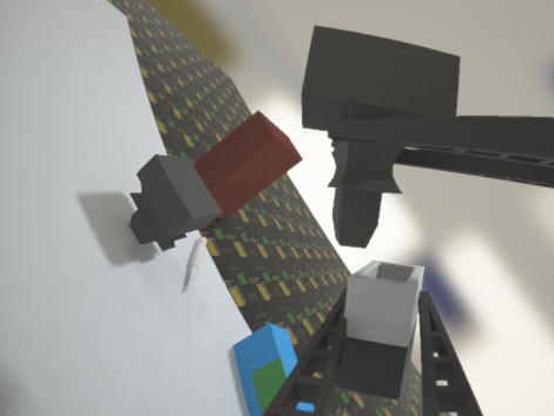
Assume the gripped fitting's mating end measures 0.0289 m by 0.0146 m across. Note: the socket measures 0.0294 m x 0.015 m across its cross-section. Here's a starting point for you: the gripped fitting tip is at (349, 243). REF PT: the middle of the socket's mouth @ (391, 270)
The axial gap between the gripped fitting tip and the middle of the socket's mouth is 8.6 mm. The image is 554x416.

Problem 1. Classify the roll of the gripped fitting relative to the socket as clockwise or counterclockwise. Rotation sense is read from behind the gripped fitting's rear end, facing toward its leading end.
Counterclockwise

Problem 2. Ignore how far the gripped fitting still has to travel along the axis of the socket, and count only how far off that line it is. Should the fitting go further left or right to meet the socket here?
right

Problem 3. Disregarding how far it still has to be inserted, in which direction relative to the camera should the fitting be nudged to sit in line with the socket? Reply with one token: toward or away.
toward

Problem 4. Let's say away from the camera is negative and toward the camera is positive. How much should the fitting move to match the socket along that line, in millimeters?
+3 mm

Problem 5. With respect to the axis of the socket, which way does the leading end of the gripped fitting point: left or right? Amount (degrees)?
Left, 2°

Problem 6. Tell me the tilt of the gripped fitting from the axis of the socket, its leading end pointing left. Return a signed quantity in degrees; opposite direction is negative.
2

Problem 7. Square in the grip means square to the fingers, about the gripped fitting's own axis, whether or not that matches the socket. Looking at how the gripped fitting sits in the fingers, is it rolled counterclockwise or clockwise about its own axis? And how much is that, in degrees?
Counterclockwise, 24°

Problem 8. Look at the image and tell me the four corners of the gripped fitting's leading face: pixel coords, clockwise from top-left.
(335, 238), (358, 240), (366, 248), (339, 246)

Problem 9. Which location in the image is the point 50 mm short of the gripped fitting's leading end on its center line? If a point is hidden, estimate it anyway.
(366, 118)

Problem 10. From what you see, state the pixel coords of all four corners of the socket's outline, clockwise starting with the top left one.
(363, 275), (379, 262), (414, 266), (405, 281)

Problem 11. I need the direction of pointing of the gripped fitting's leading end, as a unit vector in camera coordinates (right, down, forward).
[-0.13, 0.99, -0.01]

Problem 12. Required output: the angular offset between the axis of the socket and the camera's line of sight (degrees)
79°

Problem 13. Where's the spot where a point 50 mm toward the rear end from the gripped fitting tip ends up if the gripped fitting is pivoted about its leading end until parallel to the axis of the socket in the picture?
(362, 117)

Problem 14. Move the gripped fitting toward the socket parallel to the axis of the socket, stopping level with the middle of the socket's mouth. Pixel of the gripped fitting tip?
(347, 264)

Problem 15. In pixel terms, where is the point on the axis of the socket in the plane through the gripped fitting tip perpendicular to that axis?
(393, 249)

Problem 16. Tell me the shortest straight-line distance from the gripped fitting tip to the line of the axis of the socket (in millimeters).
18 mm
